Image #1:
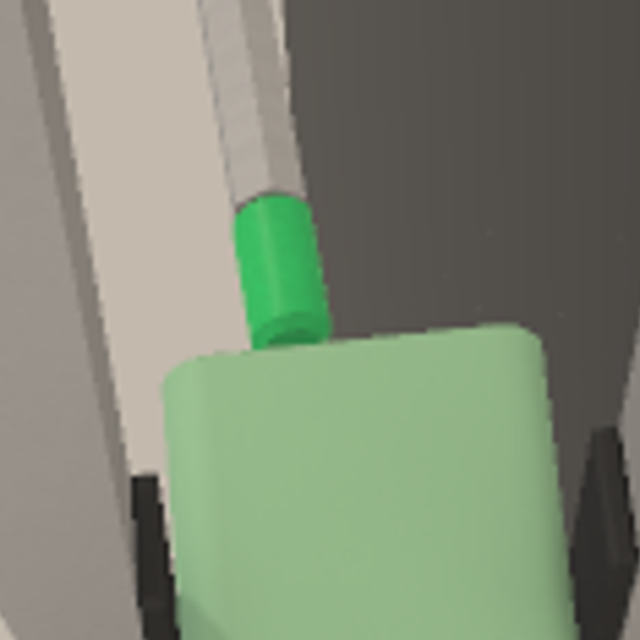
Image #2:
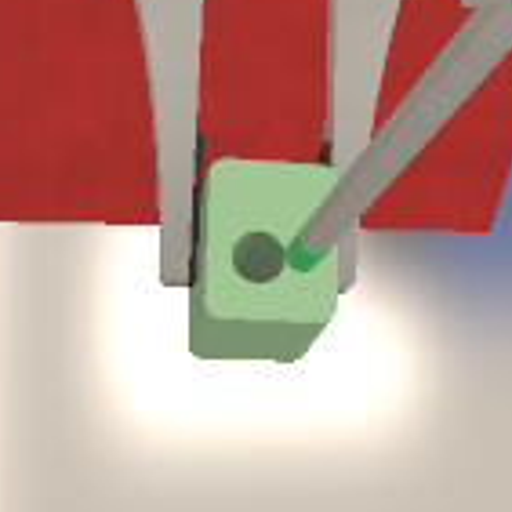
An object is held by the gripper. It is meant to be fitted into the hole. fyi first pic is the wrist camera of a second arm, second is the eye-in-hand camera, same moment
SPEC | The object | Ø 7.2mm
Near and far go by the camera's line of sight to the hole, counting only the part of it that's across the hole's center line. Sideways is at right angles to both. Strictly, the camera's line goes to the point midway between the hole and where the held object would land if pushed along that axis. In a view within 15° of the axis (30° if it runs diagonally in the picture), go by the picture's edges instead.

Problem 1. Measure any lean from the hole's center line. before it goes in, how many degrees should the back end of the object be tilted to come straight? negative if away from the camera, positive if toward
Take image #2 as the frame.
+2°
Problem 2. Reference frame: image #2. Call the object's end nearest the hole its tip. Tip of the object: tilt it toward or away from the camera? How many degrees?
Away, 2°
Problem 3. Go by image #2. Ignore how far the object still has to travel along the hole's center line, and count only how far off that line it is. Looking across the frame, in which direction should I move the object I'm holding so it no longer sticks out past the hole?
To the left.
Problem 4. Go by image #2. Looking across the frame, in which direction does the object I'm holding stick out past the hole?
To the right.
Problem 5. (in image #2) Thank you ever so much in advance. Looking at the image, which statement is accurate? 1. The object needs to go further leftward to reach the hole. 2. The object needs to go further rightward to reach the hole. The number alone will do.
1
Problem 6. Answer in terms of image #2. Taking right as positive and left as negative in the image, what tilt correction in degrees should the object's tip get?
4°
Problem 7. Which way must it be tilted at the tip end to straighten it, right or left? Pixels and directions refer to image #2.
right
